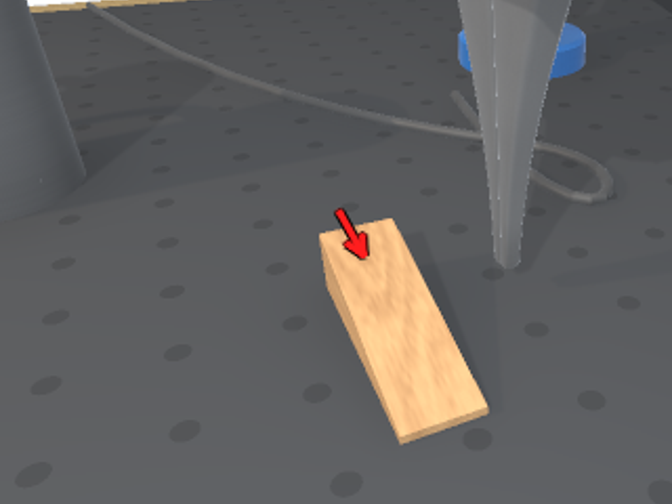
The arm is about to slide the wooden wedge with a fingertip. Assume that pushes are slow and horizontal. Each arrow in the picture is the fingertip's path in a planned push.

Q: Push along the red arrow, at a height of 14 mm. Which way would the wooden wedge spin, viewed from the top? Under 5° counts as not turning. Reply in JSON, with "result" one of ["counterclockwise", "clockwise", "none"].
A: {"result": "none"}
